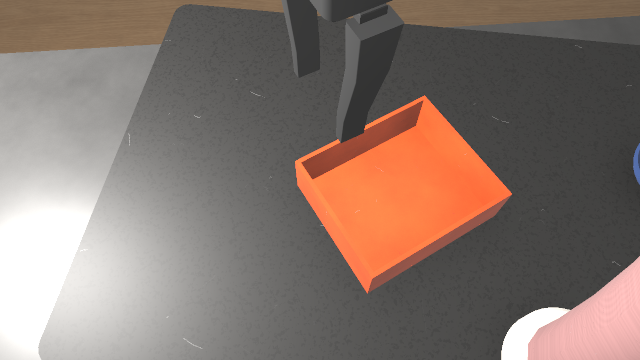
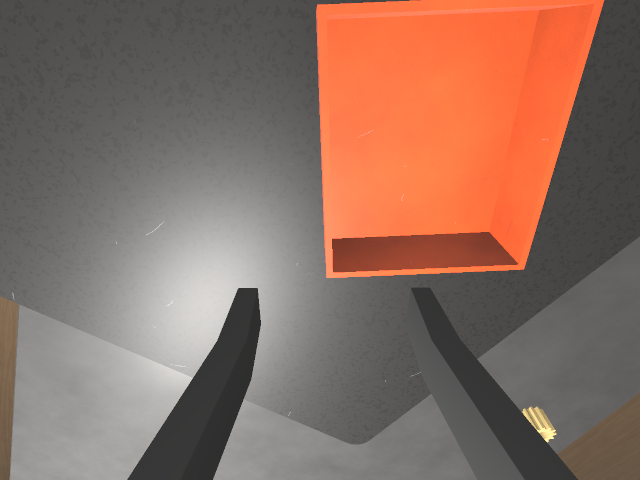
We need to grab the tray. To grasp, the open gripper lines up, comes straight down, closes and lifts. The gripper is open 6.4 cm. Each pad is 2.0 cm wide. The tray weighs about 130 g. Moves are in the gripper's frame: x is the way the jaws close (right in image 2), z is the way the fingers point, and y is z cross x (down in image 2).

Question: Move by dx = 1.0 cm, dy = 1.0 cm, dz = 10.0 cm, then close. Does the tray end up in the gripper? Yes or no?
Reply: Yes

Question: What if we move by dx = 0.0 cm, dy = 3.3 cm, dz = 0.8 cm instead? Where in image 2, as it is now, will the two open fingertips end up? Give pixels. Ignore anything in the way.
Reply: (266, 347) and (395, 346)

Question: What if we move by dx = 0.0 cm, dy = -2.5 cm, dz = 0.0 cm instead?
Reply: (255, 257) and (416, 257)
